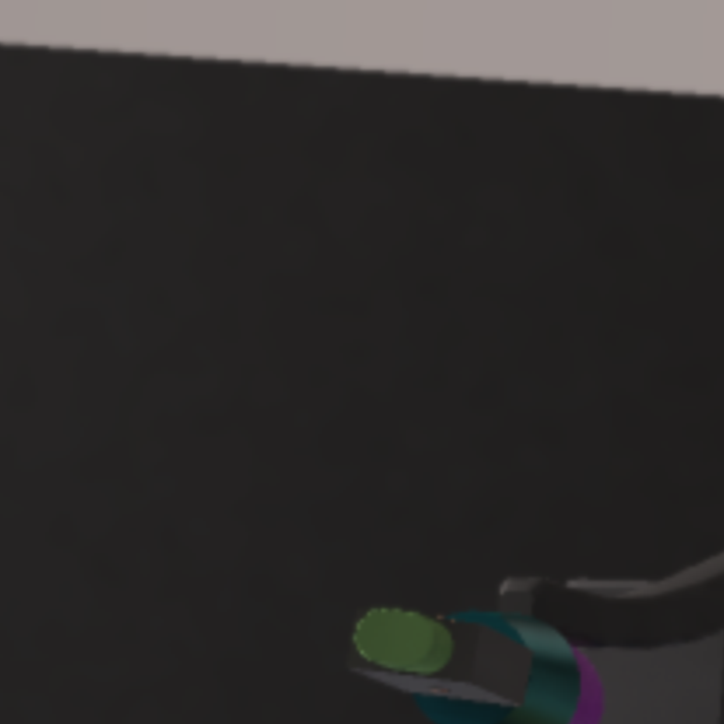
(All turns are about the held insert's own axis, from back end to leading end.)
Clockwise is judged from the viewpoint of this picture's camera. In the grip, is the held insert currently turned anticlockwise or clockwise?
Clockwise

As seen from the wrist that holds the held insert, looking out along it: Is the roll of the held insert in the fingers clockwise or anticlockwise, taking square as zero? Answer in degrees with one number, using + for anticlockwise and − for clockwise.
+6

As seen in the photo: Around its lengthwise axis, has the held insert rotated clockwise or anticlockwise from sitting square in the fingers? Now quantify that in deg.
6° clockwise
